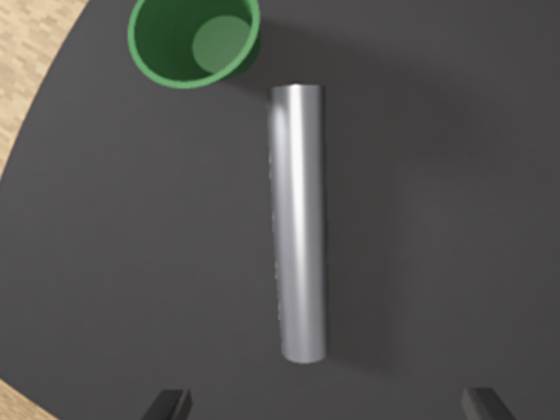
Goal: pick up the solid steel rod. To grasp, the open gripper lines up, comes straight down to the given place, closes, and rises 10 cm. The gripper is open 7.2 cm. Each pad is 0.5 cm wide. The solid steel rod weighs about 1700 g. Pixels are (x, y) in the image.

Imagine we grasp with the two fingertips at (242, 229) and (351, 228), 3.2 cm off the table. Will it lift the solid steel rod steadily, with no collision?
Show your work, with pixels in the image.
Way in: clear.
The fingers overlap it by 0.5 cm from their tips.
They meet a corner or a slope.
That's too steep for friction to hold.
Answer: No.
